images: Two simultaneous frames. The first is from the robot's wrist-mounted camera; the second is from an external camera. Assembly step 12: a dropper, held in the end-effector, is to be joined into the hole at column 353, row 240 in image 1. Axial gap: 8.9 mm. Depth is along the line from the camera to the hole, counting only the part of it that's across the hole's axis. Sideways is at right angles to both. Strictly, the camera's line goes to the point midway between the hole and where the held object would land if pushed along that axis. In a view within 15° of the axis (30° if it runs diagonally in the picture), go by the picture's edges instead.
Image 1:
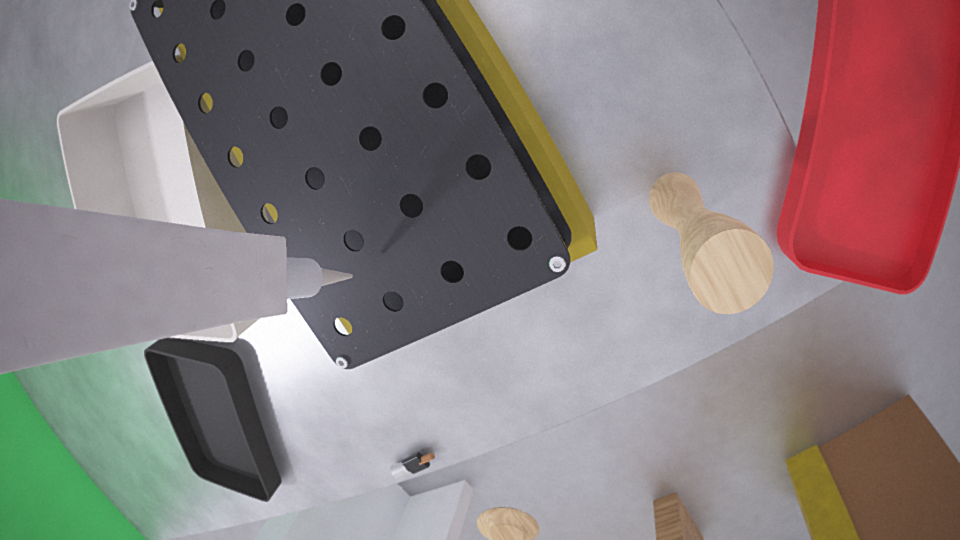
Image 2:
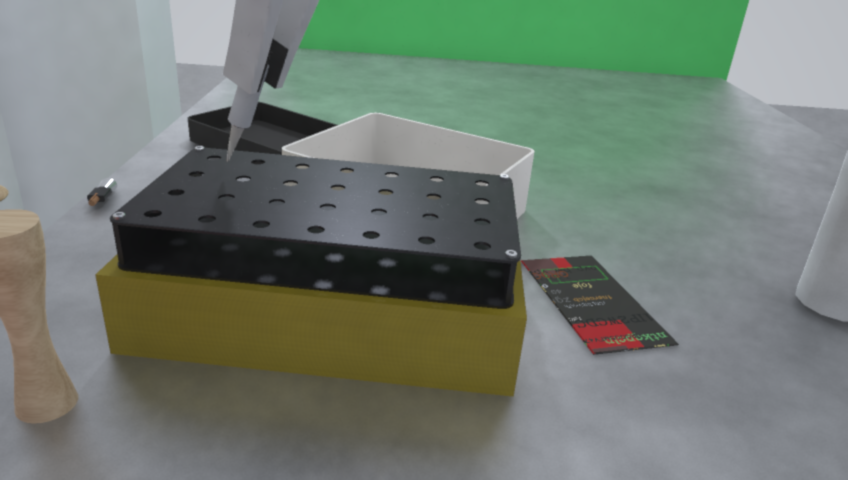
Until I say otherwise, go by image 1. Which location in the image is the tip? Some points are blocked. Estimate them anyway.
[351, 276]
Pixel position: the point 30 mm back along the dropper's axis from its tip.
[305, 277]
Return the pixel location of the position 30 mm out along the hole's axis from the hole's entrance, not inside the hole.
[316, 268]
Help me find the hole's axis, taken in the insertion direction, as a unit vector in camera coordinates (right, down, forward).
[0.20, -0.39, 0.90]
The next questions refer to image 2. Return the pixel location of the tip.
[227, 160]
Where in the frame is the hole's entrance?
[243, 178]
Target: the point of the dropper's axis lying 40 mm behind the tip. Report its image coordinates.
[244, 105]
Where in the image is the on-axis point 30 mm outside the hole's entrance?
[240, 131]
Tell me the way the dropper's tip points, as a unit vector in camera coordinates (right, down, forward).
[-0.41, 0.74, 0.53]
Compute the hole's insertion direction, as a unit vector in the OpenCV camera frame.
[-0.07, 0.89, 0.46]
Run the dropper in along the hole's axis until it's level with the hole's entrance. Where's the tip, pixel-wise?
[228, 174]
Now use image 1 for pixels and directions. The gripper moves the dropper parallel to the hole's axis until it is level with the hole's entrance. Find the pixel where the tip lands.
[360, 267]
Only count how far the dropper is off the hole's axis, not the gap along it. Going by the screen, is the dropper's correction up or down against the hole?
The correction is up on the screen.
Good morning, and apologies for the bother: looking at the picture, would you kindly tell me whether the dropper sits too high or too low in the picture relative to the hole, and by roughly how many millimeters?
Too low, by 10.2 mm
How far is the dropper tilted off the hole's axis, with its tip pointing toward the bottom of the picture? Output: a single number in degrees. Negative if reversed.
20
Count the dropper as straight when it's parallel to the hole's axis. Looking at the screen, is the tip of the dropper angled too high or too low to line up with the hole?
Too low
